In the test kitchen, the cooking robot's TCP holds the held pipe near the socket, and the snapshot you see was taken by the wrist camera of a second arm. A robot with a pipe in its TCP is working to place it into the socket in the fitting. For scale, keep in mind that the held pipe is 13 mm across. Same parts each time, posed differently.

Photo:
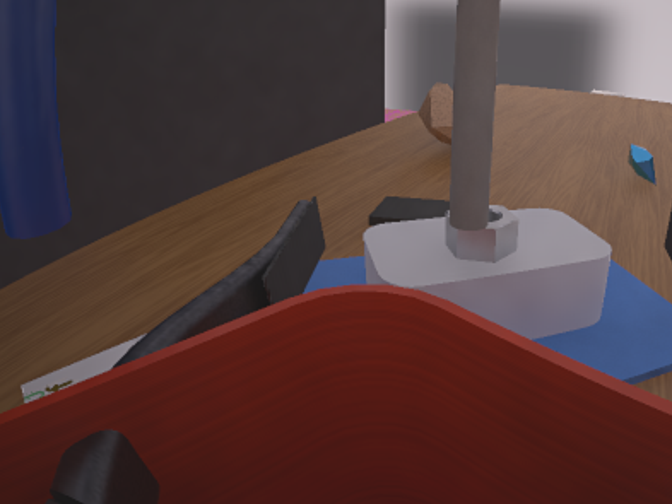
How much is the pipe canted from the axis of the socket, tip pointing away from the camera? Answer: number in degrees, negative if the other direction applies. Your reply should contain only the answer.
1
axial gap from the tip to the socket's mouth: 0.3 mm

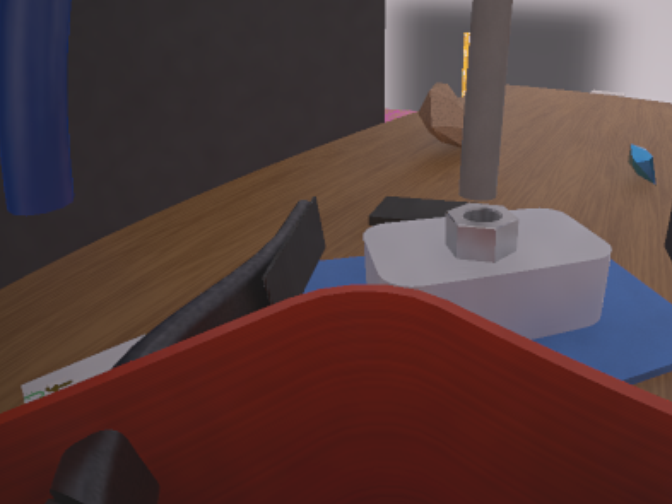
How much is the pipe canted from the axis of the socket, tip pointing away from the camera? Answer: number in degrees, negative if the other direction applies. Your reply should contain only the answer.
-2
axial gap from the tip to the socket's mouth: 7.6 mm

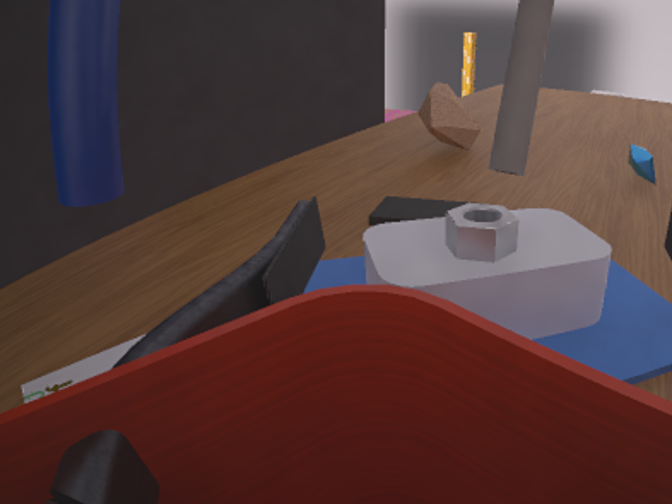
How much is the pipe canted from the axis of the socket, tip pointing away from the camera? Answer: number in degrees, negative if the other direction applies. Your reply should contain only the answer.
-19
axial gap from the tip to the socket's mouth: 14.1 mm

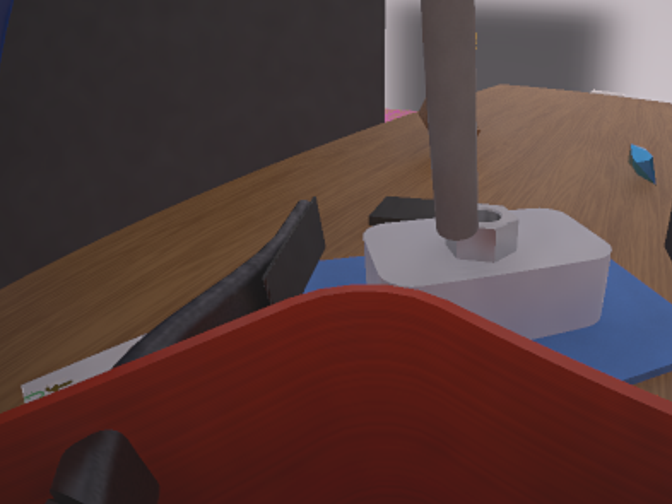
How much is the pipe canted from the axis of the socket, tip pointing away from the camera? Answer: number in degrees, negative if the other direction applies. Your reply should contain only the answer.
16
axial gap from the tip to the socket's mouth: 4.3 mm

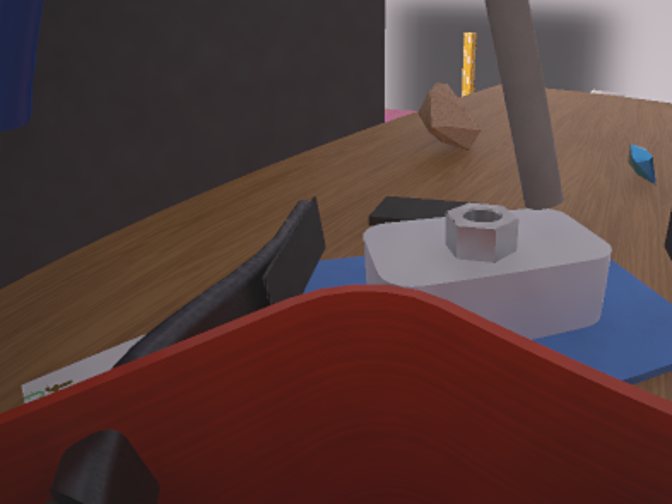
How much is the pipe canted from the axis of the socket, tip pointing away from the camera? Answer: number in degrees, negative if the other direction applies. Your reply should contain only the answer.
3
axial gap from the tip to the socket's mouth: 8.9 mm

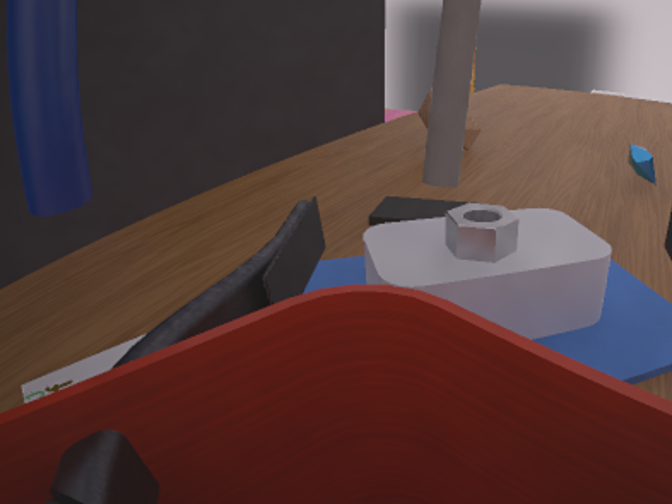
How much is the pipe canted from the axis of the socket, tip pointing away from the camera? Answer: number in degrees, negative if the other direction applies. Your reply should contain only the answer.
-7
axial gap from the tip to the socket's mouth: 9.9 mm

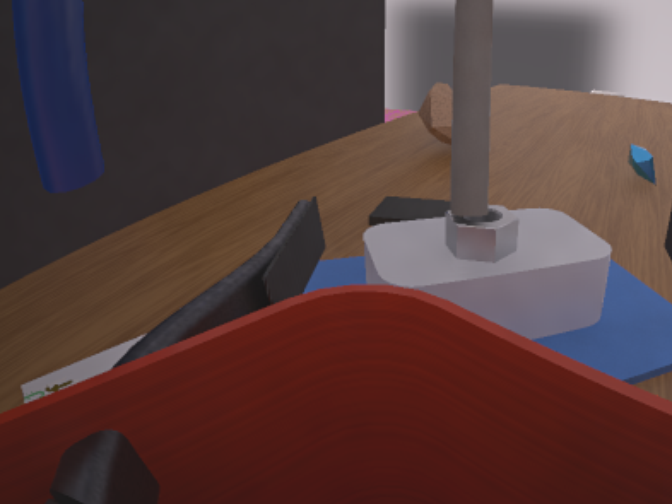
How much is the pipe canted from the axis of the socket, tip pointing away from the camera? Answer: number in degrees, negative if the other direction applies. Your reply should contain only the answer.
-13
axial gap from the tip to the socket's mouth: 1.6 mm

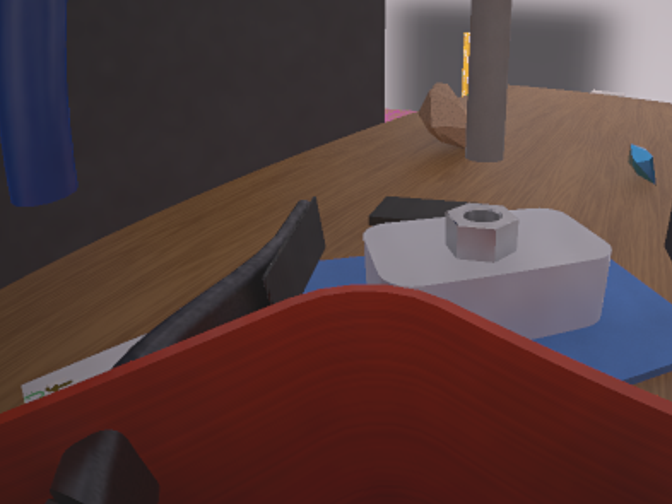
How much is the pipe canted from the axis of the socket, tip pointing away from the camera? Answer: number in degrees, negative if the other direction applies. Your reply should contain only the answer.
0
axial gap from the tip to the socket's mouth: 20.7 mm
